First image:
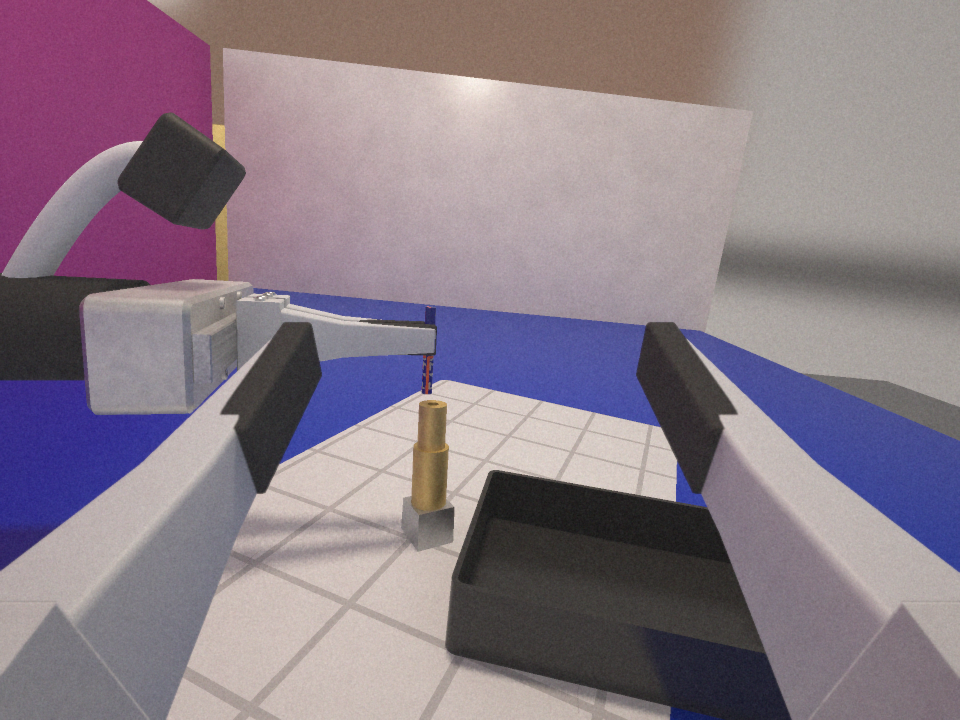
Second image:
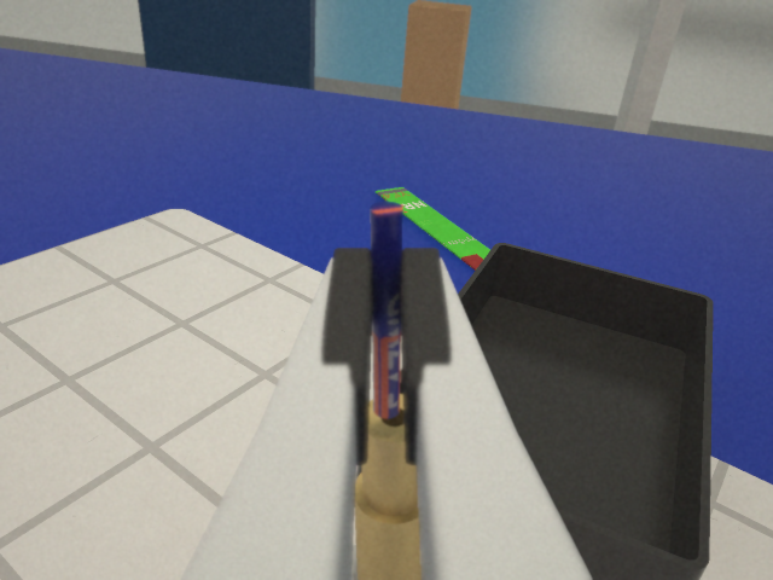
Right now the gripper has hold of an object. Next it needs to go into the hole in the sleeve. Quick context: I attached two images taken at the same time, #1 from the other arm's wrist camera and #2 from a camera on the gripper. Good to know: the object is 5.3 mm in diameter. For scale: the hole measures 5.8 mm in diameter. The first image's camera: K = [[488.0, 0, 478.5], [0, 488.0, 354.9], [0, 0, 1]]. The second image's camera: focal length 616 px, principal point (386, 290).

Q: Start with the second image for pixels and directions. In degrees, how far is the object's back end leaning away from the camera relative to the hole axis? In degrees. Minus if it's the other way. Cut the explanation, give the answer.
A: 0.3
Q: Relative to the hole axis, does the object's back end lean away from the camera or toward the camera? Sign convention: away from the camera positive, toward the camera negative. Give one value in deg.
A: 0.3
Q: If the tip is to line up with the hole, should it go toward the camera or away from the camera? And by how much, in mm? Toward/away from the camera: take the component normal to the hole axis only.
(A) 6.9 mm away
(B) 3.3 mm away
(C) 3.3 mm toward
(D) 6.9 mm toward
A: B
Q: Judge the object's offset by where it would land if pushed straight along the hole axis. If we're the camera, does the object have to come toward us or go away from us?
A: away from us
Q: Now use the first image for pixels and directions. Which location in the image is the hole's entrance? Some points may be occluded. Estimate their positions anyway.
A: (433, 403)
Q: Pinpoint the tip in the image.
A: (426, 393)
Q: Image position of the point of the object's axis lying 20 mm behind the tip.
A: (428, 354)
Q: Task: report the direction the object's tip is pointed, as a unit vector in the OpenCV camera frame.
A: [-0.07, 0.98, 0.18]
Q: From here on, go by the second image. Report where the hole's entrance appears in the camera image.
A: (394, 416)
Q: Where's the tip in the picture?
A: (386, 409)
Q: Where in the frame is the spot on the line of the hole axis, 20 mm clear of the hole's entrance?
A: (395, 340)
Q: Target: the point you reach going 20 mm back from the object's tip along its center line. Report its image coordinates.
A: (386, 327)
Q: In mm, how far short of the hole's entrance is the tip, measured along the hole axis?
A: 5.3 mm
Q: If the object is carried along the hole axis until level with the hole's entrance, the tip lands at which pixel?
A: (386, 428)
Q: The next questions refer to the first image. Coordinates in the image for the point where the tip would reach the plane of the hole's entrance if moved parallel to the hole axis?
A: (426, 403)
